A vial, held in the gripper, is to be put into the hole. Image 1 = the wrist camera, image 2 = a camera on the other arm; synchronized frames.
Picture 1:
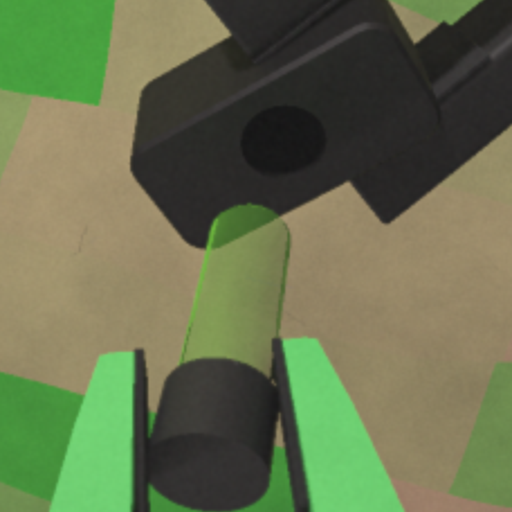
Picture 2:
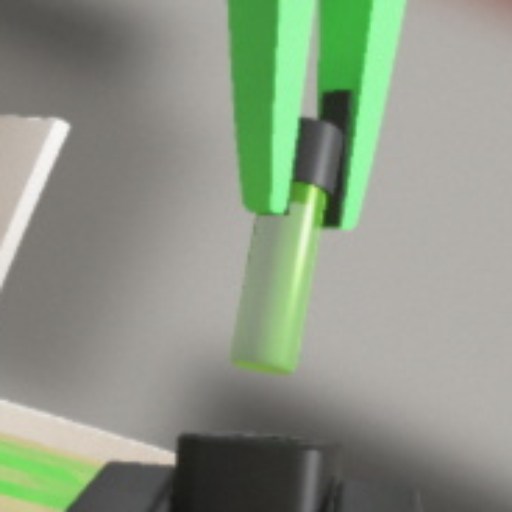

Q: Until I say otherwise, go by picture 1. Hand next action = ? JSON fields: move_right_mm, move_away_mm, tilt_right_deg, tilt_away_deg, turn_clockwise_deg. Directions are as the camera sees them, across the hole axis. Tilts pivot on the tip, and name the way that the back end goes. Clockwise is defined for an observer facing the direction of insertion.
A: {"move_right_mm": 5.5, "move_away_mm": -7.6, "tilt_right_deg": 8, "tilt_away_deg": 0, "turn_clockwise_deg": 0}
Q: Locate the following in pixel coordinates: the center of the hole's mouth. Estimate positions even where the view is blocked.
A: (283, 143)
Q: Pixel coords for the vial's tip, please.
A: (251, 234)
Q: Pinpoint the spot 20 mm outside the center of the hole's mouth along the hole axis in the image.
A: (291, 223)
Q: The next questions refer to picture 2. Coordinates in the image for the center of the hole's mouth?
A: (272, 437)
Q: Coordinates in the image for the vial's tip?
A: (261, 367)
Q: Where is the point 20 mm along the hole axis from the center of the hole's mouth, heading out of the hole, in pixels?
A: (285, 314)
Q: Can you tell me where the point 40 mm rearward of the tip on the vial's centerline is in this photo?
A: (301, 148)
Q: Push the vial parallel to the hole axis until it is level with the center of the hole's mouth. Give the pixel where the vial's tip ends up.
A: (254, 434)
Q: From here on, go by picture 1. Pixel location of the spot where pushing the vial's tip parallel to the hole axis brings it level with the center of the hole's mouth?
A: (249, 189)
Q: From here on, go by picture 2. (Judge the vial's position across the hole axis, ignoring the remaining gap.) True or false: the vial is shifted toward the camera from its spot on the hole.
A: False
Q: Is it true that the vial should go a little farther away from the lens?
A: No
